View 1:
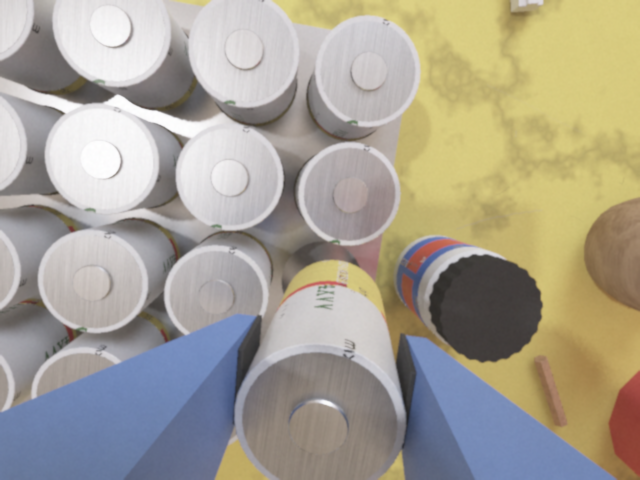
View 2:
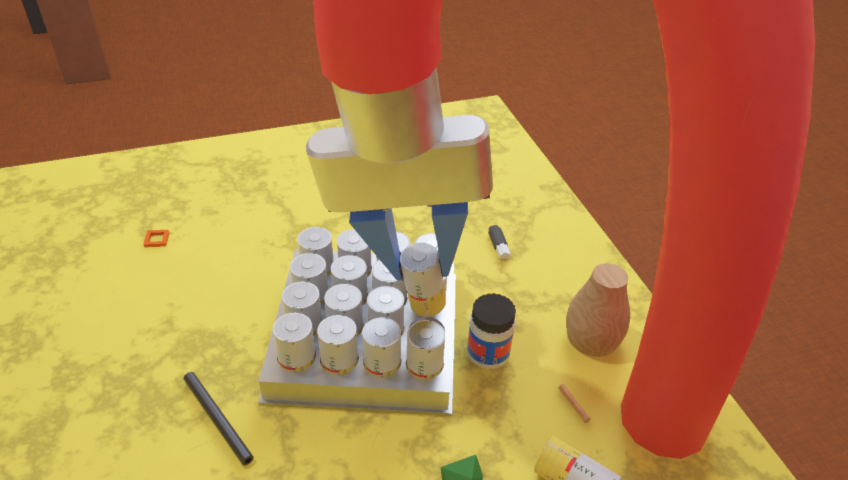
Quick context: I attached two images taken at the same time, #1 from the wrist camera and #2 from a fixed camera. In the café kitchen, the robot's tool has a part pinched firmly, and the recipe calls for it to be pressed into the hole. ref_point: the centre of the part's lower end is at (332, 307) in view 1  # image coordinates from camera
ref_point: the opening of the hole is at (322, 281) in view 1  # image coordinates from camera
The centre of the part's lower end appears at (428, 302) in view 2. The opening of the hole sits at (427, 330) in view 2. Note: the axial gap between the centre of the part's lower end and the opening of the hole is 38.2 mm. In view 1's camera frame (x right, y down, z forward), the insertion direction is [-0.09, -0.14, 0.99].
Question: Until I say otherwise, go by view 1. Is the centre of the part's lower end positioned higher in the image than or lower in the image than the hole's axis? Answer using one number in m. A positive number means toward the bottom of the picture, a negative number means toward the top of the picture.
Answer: -0.0002
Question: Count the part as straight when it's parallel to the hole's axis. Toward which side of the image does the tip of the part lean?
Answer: Right
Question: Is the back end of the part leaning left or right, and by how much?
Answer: Left, 9°
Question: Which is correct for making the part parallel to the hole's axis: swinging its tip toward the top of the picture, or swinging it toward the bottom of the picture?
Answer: down
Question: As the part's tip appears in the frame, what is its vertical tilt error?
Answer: Tip tilted up
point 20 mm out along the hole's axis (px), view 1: (326, 293)
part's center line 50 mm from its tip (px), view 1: (322, 391)
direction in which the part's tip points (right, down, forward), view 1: [0.07, -0.20, 0.98]
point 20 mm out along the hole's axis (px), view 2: (427, 316)
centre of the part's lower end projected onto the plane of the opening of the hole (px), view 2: (427, 330)
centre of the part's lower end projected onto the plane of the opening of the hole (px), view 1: (322, 280)
